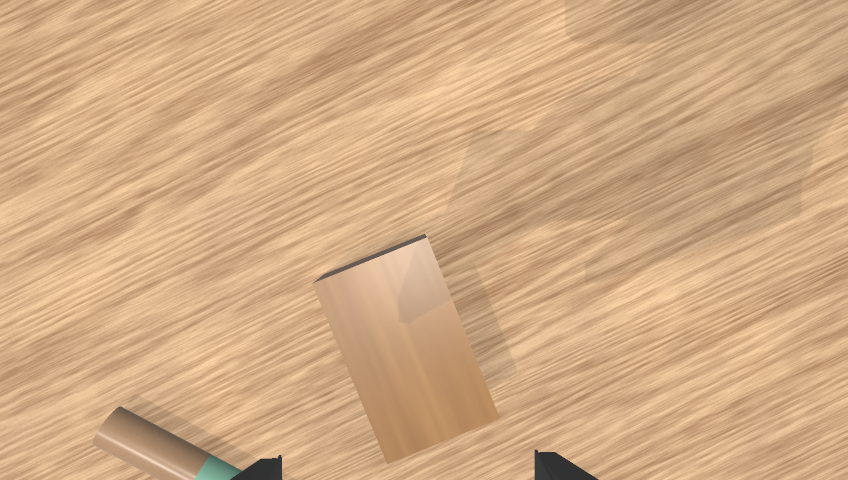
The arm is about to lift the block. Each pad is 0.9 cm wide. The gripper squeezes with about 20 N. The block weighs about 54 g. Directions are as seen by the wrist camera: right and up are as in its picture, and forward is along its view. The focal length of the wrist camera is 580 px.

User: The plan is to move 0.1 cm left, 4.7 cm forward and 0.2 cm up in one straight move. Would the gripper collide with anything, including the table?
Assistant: No

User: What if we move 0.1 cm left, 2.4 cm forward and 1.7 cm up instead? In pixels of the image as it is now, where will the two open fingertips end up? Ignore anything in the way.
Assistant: [299, 373] and [512, 369]

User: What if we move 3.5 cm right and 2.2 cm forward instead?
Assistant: [436, 440] and [651, 435]
